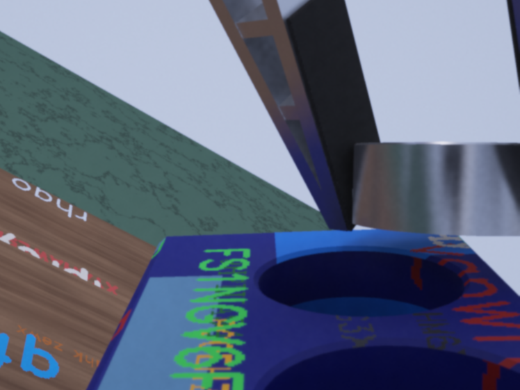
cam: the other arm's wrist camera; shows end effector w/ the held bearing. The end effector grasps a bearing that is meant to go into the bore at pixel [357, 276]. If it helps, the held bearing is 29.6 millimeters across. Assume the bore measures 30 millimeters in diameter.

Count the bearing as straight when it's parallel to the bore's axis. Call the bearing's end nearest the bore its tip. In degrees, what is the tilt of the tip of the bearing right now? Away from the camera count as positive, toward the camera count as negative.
-10°
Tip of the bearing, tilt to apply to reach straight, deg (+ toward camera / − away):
-10°
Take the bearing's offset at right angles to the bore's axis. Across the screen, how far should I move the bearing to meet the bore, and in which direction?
13.5 mm to the left
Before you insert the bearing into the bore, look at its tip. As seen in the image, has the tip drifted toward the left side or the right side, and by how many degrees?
The left side, 2 degrees
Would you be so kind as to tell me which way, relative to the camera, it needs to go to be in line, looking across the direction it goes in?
Toward the camera
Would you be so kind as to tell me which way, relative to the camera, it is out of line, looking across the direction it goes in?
Away from the camera
